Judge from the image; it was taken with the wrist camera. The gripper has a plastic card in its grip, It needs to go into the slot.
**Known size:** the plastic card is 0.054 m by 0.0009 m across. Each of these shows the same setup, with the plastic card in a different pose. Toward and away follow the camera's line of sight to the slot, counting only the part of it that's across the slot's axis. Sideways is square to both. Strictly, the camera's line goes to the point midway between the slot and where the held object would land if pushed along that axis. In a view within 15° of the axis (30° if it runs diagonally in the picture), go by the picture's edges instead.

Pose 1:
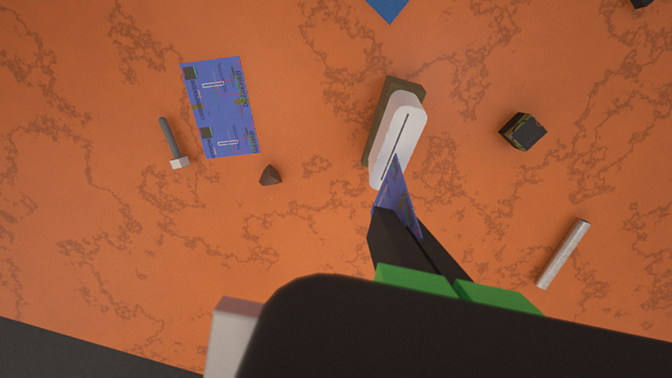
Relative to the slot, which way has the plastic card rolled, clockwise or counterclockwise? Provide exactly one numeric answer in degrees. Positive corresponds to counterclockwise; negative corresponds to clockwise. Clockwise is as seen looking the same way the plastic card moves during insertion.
-1

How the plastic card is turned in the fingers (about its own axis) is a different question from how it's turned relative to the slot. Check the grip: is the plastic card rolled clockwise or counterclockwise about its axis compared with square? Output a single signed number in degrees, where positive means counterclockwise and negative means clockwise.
-3

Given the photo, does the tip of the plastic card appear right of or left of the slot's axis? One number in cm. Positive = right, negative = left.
-1.2

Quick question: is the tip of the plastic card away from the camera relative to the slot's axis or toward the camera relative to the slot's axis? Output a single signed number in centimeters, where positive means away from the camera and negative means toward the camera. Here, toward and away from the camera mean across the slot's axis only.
2.4

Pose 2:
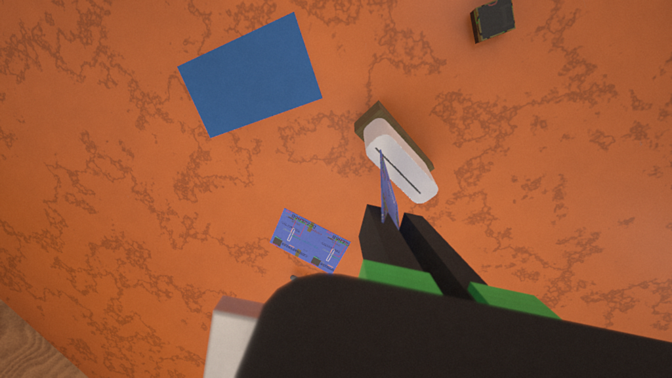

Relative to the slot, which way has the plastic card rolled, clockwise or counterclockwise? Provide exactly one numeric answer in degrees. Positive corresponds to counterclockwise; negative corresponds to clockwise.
-26

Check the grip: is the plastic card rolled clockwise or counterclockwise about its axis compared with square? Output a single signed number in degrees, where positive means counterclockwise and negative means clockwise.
31

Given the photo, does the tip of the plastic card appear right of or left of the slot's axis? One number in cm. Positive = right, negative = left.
-0.8

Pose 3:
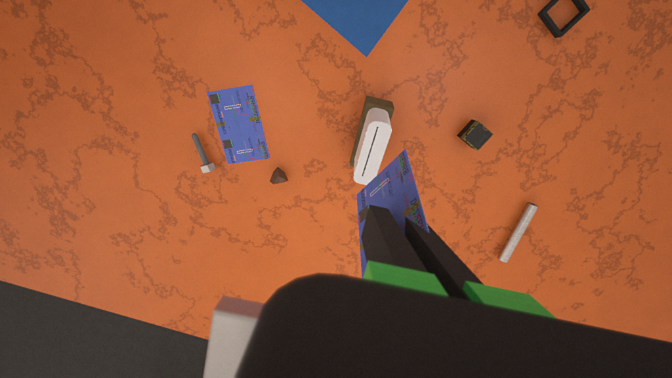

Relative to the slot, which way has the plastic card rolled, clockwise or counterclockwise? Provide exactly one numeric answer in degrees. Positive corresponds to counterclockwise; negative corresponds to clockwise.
-23

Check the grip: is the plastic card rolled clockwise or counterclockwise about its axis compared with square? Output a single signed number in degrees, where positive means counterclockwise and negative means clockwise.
-24

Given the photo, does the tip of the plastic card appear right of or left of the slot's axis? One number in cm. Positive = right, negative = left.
0.7

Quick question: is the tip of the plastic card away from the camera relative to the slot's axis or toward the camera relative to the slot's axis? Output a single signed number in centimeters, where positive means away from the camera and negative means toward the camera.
-1.7

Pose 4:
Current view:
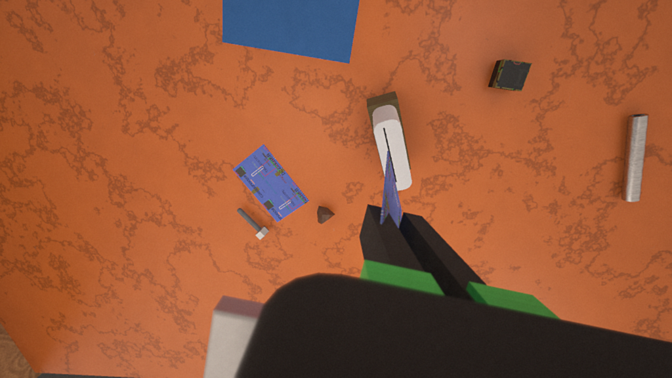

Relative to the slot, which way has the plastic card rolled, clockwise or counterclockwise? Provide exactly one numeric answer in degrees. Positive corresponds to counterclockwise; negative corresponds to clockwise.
0

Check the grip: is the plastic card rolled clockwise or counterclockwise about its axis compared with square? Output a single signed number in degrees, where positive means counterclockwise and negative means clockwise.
29

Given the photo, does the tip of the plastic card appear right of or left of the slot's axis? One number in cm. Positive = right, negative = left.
0.0

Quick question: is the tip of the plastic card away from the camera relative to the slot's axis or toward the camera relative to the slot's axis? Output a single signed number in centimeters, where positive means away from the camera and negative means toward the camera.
0.0

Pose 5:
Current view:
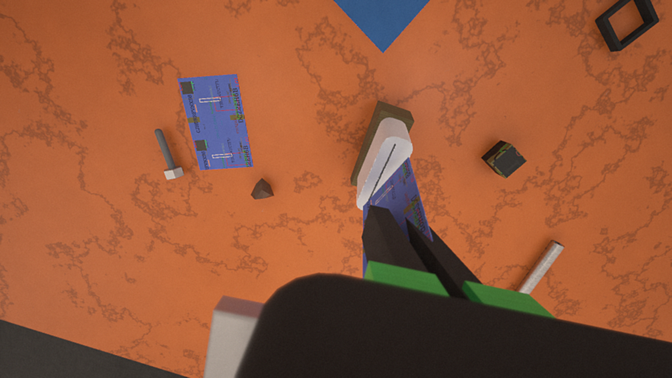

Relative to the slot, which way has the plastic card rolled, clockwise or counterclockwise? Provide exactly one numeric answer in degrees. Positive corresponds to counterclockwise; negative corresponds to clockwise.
-16

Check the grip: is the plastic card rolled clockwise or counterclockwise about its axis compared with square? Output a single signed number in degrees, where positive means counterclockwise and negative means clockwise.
-21

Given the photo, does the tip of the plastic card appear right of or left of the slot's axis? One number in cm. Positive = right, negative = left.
0.2

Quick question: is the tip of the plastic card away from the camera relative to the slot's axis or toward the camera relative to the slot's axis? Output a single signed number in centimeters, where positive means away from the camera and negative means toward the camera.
0.4

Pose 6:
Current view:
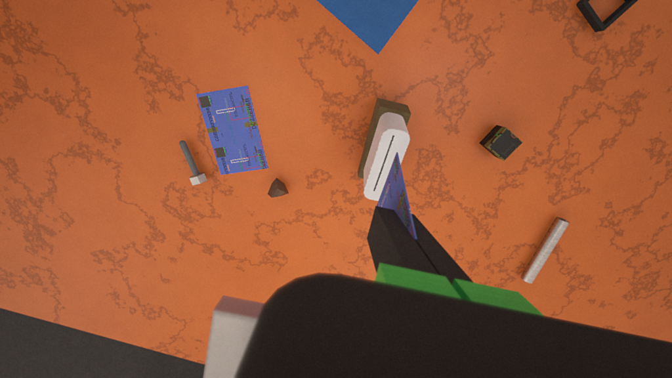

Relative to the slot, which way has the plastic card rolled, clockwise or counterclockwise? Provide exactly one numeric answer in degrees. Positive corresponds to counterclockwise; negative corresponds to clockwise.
0

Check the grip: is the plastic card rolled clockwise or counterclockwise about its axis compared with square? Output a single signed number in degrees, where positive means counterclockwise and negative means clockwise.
0

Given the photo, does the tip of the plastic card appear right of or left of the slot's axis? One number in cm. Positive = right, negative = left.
0.0

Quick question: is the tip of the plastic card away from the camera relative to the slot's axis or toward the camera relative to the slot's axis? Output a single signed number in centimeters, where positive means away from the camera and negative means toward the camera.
0.0

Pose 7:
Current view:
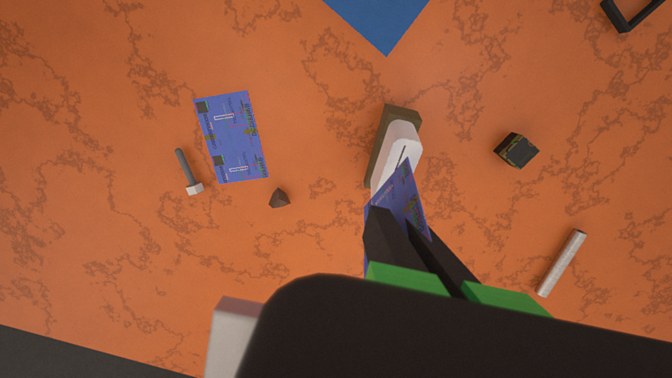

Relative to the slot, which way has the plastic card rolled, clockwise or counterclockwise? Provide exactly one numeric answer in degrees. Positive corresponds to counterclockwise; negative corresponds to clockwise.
-19

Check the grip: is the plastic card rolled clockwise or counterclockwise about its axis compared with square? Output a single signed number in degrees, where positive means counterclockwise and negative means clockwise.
-19

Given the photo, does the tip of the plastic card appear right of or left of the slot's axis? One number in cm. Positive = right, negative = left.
-0.7

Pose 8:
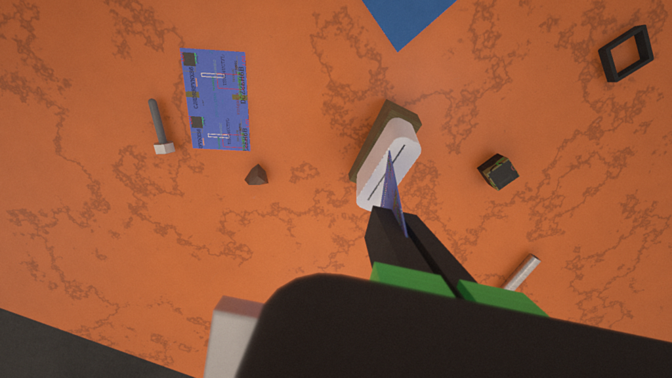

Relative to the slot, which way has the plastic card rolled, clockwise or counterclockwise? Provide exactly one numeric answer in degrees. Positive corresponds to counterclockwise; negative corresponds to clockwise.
23

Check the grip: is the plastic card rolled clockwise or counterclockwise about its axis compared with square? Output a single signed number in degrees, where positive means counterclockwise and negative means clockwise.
10

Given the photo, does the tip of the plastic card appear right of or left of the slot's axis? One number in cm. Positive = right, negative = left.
-0.1

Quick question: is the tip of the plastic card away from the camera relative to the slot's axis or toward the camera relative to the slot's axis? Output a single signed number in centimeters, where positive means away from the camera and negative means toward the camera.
0.4
